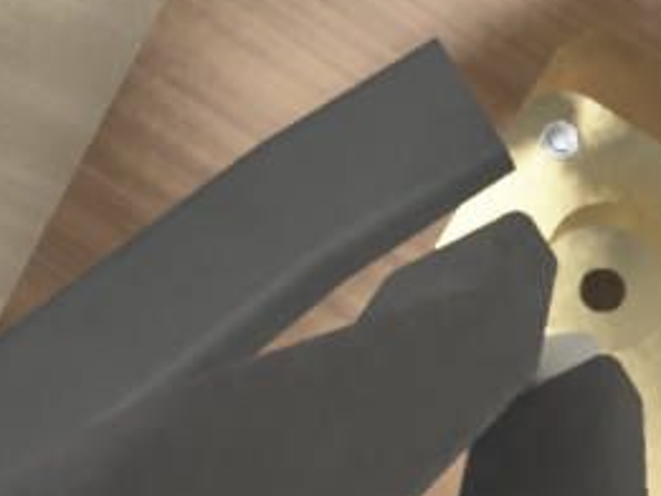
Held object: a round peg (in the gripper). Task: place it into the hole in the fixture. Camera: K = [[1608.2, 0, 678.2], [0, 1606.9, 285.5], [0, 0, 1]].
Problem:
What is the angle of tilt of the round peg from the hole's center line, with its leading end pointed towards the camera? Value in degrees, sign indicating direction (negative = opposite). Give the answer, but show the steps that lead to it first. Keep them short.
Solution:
Leading end at (579, 354)
10 mm back along its center line: (551, 359)
If it were straight, that would be at (569, 392)
The difference has a component of 24.9 px closer to the camera
At about 9.99 px/mm, that's 24.9 / 9.99 = 2.5 mm
Its back end leans asin(2.5 / 10) = 14° that way, so its leading end points farther from the camera
Final answer: -14
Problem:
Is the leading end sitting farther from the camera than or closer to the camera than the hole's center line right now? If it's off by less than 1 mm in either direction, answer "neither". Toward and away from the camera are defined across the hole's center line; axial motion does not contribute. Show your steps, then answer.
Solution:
Leading end at (579, 354), hole at (602, 290)
Gap along the axis ≈ 13.1 mm
Pushed straight in, it lands at (590, 311)
Its miss has a component of 23.3 px farther from the camera
Scale that way ≈ 8.87 px/mm
Offset = 23.3 / 8.87 = 2.6 mm
Final answer: Farther
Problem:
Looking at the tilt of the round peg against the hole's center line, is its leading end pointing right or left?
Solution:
Right
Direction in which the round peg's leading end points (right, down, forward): [0.20, -0.01, 0.98]
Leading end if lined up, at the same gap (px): (591, 332)
